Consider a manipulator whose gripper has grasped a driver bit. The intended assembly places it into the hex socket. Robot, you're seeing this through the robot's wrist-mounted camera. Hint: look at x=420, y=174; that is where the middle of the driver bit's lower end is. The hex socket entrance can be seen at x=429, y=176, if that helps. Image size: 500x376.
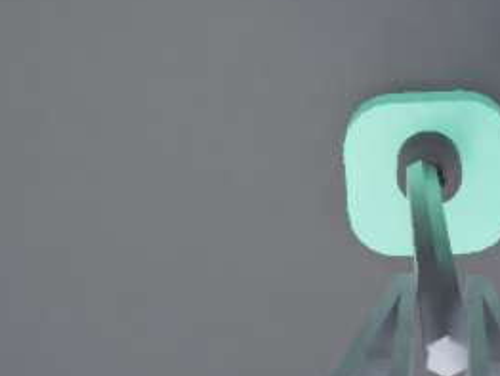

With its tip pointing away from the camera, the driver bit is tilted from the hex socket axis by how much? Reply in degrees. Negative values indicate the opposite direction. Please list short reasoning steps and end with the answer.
If it were straight, the driver bit would be seen about 22° from end-on
It's seen about 23° from end-on
Its rear end leans 23 - 22 = 1° further from the camera, so its tip points nearer to the camera
Final answer: -1

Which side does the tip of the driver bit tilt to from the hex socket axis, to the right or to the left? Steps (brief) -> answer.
Tip at x=420, y=174
50 mm back along its center line: x=439, y=298
If it were straight, that would be at x=423, y=294
The difference has a component of 15.4 px to the right
At about 6.46 px/mm, that's 15.4 / 6.46 = 2.4 mm
Its rear end leans asin(2.4 / 50) = 3° that way, so its tip points to the left
Final answer: Left

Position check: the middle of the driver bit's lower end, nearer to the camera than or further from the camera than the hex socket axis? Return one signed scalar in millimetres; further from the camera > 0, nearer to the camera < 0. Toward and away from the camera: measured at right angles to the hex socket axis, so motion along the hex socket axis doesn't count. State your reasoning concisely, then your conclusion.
Tip at x=420, y=174, hex socket at x=429, y=176
Gap along the axis ≈ 3.7 mm
Pushed straight in, it lands at x=420, y=168
Its miss has a component of 8.3 px nearer to the camera
Scale that way ≈ 4.33 px/mm
Offset = 8.3 / 4.33 = 1.9 mm
Final answer: -1.9

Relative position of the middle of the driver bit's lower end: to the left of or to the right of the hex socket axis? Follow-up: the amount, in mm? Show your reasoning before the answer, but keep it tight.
Tip at x=420, y=174, hex socket at x=429, y=176
Gap along the axis ≈ 3.7 mm
Pushed straight in, it lands at x=420, y=168
Its miss has a component of 8.6 px to the left
Scale that way ≈ 4.65 px/mm
Offset = 8.6 / 4.65 = 1.8 mm
Final answer: 1.8 mm left

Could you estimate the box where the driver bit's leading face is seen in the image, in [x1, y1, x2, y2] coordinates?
[408, 162, 433, 187]

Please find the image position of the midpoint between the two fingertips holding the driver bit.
x=441, y=286

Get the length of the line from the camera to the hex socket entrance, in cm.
17.8 cm

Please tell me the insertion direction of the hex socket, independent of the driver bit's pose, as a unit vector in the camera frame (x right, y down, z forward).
[-0.02, -0.39, 0.92]
